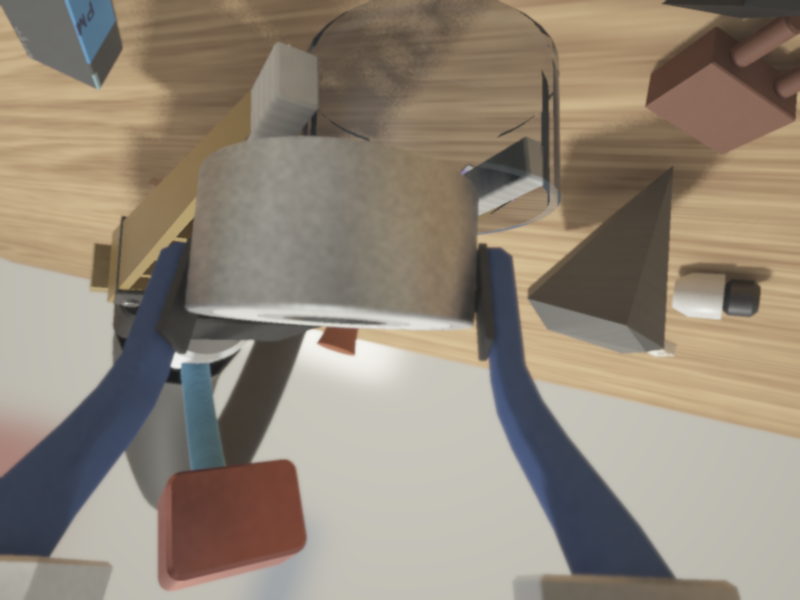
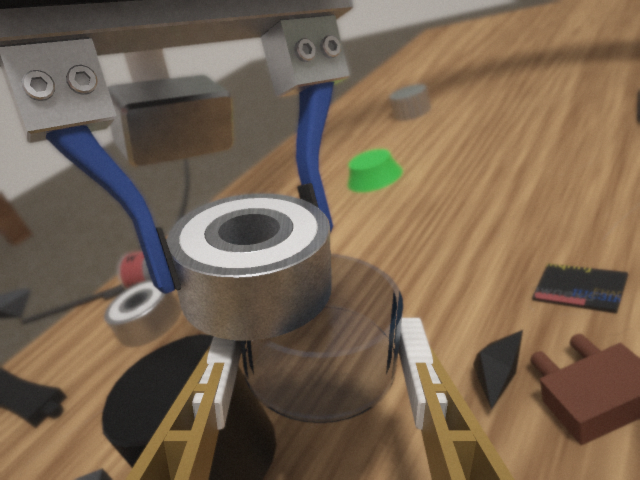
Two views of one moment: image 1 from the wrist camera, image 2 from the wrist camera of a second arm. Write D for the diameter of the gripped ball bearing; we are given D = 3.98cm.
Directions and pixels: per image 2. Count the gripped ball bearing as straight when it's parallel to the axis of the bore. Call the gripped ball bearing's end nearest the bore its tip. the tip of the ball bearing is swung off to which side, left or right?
right
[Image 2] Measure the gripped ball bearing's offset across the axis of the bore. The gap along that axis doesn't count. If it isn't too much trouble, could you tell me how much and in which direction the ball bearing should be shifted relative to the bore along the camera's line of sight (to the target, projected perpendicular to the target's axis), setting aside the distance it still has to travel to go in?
3.1 mm toward the camera
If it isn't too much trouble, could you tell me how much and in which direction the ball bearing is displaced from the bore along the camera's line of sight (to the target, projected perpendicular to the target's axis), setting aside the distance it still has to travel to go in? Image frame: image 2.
3.1 mm away from the camera
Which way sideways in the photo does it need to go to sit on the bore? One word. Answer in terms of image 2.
right
